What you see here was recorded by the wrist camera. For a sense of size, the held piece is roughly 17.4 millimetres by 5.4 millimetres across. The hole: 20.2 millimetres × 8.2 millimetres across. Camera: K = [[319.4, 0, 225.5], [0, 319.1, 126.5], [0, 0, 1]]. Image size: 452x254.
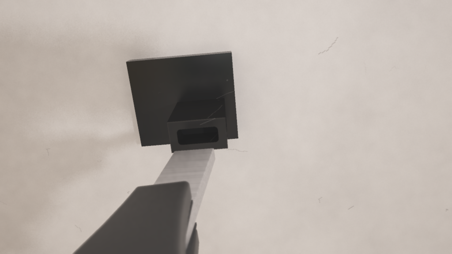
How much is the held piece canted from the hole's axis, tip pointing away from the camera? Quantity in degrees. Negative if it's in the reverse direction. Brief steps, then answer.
Tip at [195, 154]
20 mm back along its center line: [184, 177]
If it were straight, that would be at [190, 176]
The difference has a component of 1.4 px away from the camera
At about 2.4 px/mm, that's 1.4 / 2.4 = 0.6 mm
Its rear end leans asin(0.6 / 20) = 2° that way, so its tip points towards the camera
=> -2

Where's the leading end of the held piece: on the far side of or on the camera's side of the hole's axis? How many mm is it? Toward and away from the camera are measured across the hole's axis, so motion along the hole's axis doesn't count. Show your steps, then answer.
Tip at [195, 154], hole at [197, 135]
Gap along the axis ≈ 20.5 mm
Pushed straight in, it lands at [198, 138]
Its miss has a component of 2.0 px away from the camera
Scale that way ≈ 1.9 px/mm
Offset = 2.0 / 1.9 = 1.1 mm
=> 1.1 mm to the far side

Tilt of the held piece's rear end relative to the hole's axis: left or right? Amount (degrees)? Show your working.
Tip at [195, 154]
20 mm back along its center line: [184, 177]
If it were straight, that would be at [190, 176]
The difference has a component of 6.1 px left
At about 2.7 px/mm, that's 6.1 / 2.7 = 2.3 mm
Its rear end leans asin(2.3 / 20) = 7° that way, so its tip points right
=> 7° left
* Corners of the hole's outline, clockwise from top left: [176, 129], [217, 126], [219, 141], [178, 145]
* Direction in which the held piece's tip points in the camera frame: [0.10, -0.33, 0.94]
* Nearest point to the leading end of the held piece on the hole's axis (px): [194, 152]
